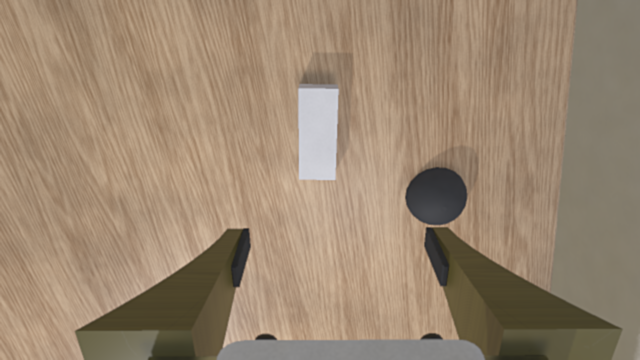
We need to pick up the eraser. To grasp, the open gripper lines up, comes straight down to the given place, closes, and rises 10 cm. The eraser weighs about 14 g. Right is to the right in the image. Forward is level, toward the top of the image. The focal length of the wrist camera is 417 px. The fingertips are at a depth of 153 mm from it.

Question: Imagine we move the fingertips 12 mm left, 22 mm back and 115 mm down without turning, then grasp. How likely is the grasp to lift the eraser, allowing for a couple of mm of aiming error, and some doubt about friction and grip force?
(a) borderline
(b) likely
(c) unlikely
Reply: a

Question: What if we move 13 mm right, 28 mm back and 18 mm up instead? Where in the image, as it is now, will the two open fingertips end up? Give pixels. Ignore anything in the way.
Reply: [285, 331] and [465, 330]

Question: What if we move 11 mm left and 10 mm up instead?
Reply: [215, 252] and [400, 251]
